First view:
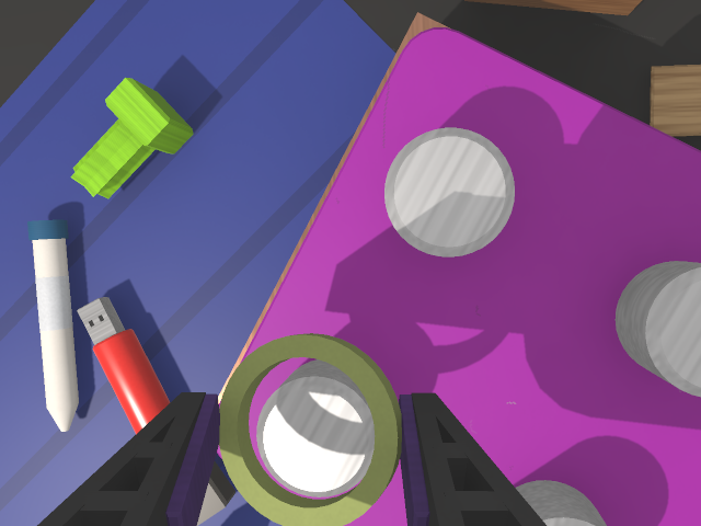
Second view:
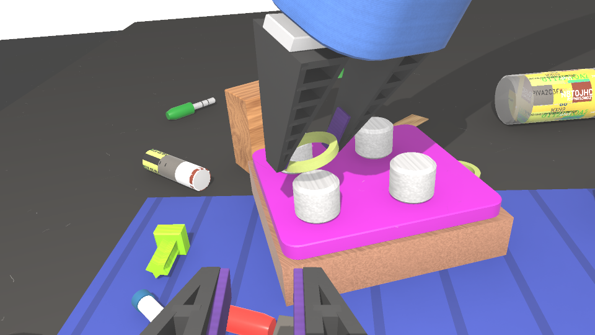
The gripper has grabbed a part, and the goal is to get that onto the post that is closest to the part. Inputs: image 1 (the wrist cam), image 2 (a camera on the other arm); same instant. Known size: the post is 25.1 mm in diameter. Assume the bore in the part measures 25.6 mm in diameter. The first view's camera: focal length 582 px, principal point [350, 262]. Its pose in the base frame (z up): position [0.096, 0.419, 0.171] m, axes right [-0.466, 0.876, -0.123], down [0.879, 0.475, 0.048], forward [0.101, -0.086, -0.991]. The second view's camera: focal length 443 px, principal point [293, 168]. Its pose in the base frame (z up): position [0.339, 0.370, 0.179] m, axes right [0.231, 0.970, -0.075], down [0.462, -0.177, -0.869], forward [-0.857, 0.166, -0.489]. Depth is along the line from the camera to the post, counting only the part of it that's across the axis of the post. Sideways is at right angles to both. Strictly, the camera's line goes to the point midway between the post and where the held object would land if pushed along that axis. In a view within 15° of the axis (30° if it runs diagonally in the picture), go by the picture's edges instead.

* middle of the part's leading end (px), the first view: [312, 426]
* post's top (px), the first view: [314, 440]
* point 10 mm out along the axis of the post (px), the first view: [304, 459]
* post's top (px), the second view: [315, 179]
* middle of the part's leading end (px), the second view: [308, 155]
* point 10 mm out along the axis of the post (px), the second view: [314, 162]
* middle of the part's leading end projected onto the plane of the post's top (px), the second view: [309, 173]
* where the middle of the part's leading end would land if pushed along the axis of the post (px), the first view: [323, 407]
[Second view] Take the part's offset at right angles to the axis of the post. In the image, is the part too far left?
Yes
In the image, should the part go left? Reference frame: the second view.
No
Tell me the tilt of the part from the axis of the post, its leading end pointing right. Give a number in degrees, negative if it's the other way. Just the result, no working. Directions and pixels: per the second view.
12
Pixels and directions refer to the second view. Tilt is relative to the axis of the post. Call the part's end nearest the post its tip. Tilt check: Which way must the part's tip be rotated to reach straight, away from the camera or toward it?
The tip must be rotated 2° toward the camera.
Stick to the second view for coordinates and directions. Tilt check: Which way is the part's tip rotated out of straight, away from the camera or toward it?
The tip is rotated 2° away from the camera.
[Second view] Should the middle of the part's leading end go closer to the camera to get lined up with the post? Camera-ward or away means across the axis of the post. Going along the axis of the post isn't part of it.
yes
